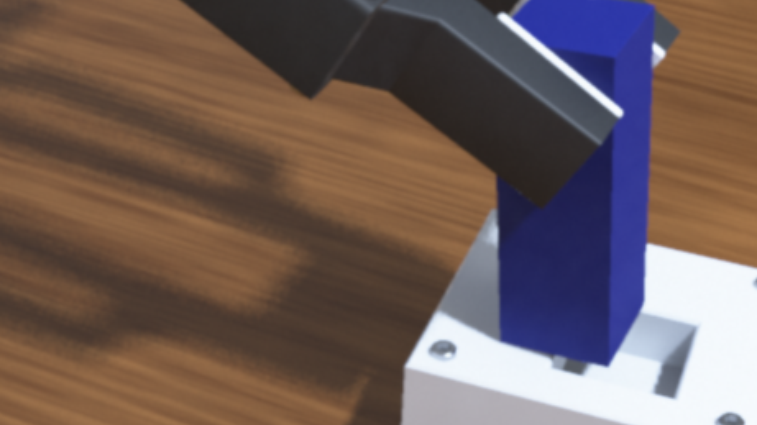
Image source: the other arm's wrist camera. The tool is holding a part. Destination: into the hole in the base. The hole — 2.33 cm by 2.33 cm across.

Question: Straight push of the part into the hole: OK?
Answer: Not yet. Tilt the part's top 6° right, pivoting on its tip. Twist it 6° counterclockwise, as seen from its top. Move the part 10.1 mm right and 2.1 mm to the near side. Then push it straight in.
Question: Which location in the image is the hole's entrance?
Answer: [625, 343]
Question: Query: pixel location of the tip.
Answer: [573, 323]
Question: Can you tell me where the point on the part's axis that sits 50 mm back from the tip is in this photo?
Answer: [574, 88]
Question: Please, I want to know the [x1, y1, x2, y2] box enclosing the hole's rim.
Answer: [549, 294, 698, 397]
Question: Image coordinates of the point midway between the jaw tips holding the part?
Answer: [614, 116]
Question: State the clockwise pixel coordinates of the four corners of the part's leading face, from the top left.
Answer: [541, 281], [644, 304], [608, 368], [499, 342]
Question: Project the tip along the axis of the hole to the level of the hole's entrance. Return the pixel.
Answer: [572, 328]
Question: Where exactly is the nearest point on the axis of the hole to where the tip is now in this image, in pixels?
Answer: [626, 338]
